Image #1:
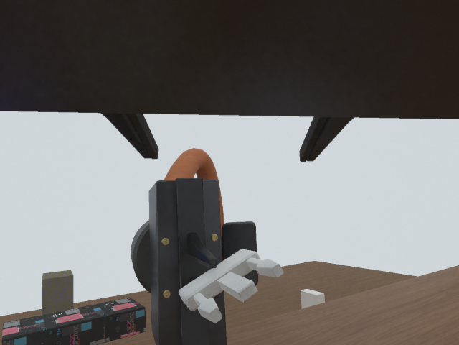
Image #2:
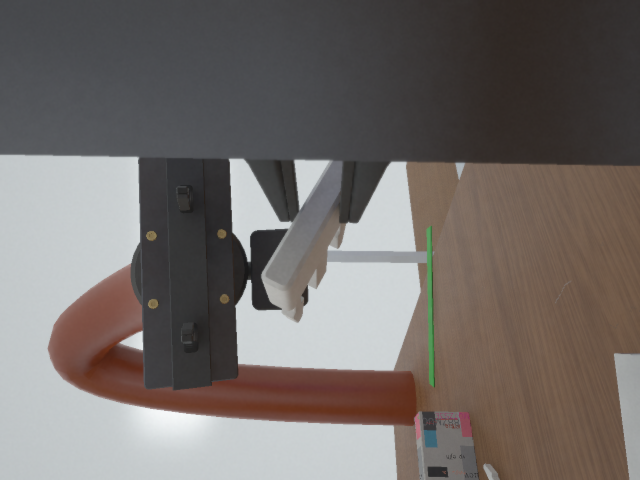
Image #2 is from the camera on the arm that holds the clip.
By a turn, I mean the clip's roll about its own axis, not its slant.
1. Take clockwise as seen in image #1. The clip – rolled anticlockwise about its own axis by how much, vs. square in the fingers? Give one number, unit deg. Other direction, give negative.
26
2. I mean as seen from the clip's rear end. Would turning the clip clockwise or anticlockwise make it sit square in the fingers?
anticlockwise
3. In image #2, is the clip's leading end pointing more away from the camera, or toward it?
away
